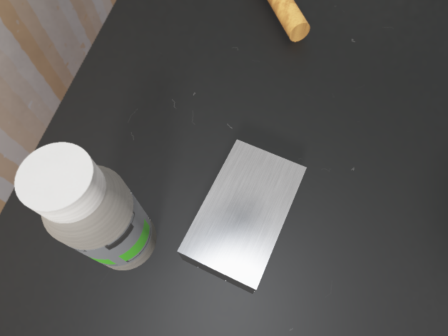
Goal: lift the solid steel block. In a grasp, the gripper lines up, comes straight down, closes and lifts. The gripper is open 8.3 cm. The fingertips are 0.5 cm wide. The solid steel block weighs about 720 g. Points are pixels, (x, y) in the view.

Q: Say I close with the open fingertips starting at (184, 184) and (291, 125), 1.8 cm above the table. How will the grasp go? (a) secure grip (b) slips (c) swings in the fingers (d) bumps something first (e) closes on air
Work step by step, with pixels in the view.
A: Way in: clear.
The fingers overlap it by 0.7 cm from their tips.
They meet a corner or a slope.
That's too steep for friction to hold.
Answer: b
